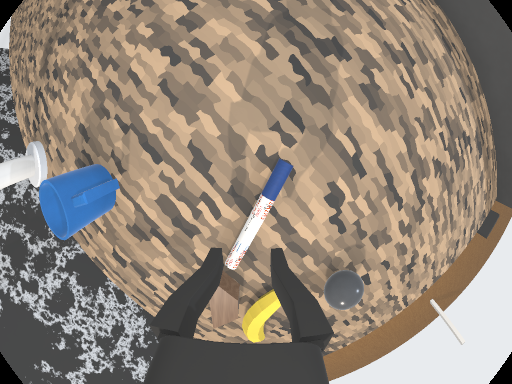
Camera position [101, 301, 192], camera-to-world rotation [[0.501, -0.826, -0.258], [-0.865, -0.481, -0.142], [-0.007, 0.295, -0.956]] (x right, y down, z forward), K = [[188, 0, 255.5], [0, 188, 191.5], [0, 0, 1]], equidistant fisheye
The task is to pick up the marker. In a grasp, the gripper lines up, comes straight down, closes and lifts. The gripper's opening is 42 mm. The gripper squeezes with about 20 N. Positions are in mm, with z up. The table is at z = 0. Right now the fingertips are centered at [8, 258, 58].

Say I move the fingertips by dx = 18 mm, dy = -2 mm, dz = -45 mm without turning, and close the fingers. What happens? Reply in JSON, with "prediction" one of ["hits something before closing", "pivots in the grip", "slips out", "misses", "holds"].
{"prediction": "slips out"}

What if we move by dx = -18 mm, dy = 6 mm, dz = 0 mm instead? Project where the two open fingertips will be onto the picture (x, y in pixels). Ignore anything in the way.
[208, 266] and [254, 268]

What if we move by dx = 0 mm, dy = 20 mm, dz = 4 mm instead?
[201, 249] and [250, 251]

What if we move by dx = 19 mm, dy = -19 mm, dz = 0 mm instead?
[251, 251] and [300, 250]

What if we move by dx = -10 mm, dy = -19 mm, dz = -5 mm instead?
[237, 269] and [281, 268]

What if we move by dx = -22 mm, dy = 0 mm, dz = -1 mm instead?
[213, 271] and [257, 272]

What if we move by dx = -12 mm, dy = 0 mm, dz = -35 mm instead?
[223, 245] and [262, 245]

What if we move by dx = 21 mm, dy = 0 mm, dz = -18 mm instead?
[235, 230] and [281, 230]

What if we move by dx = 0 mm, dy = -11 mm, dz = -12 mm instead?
[235, 255] and [279, 254]
